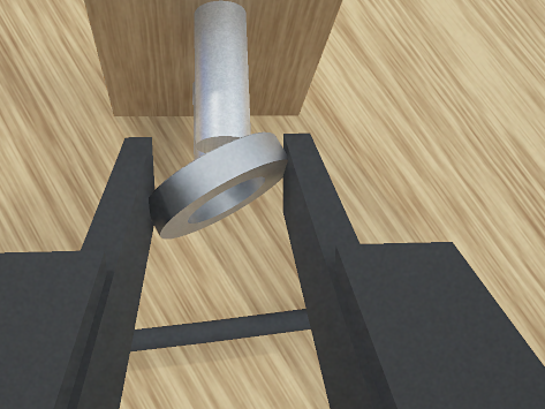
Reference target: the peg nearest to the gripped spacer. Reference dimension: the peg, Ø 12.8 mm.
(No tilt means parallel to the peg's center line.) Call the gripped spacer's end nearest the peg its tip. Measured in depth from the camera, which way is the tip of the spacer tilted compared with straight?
Toward the camera
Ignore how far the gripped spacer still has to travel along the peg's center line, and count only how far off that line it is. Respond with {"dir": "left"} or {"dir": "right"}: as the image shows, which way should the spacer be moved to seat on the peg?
{"dir": "right"}
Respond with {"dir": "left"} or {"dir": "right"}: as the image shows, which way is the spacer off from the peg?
{"dir": "left"}
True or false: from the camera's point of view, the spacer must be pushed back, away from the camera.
True
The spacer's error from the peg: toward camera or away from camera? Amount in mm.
Toward camera, 3 mm.
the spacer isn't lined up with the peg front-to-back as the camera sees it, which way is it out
forward, toward the camera
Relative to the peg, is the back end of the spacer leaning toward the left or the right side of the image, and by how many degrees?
Toward the right side, 28 degrees
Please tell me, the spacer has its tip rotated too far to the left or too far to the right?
Too far to the left.
